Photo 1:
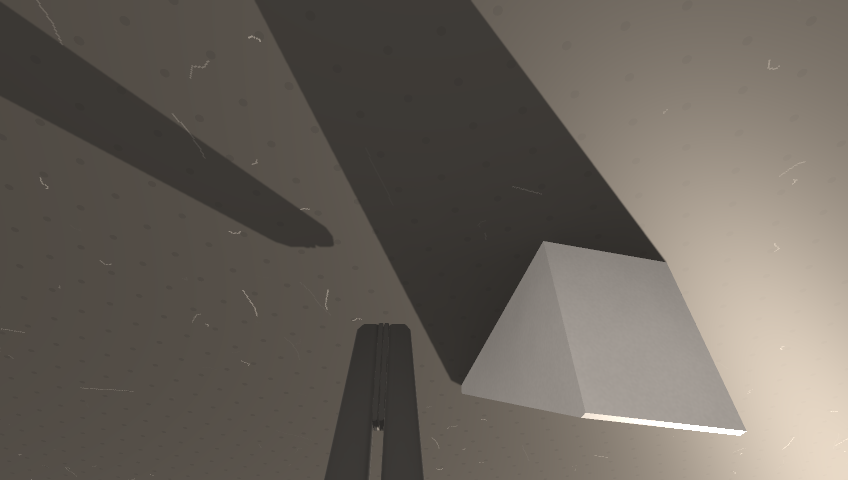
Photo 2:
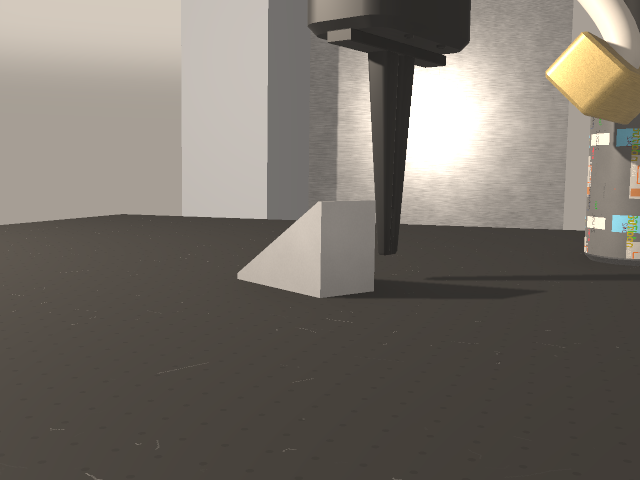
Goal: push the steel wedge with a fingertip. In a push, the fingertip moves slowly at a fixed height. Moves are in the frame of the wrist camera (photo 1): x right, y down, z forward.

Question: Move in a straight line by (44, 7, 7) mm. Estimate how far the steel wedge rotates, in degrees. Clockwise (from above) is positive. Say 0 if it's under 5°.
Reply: 0

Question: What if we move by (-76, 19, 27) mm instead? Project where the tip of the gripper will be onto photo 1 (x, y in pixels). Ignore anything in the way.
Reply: (141, 374)

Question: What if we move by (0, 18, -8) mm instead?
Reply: (381, 411)

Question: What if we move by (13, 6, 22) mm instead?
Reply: (433, 337)

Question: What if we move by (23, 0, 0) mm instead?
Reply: (477, 329)
